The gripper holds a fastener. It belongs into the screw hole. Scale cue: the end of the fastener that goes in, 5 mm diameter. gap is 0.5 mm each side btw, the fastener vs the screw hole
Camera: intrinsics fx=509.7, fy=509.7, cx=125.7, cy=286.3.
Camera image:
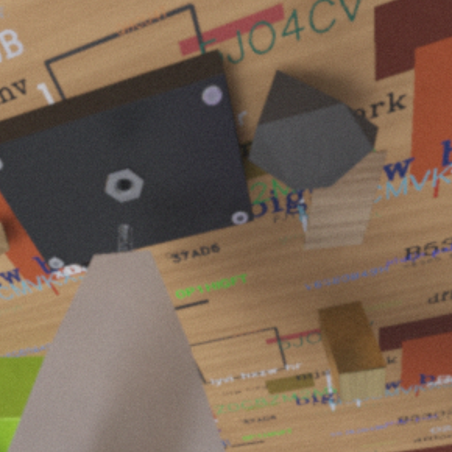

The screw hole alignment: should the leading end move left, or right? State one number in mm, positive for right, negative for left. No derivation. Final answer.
-0.3
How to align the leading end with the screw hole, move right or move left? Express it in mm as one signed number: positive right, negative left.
-0.3
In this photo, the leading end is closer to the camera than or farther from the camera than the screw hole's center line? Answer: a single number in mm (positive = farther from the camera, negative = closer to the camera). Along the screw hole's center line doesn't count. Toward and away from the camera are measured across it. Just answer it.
-1.0
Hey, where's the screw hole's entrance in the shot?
(124, 186)
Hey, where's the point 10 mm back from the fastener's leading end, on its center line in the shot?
(125, 249)
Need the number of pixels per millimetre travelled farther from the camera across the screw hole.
2.1
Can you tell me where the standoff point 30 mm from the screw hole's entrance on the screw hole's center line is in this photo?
(124, 239)
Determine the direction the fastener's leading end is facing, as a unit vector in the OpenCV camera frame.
[0.00, -0.74, 0.67]
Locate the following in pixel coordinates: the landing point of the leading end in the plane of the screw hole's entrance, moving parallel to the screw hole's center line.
(125, 184)
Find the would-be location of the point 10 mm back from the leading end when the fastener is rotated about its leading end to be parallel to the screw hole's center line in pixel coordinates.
(125, 249)
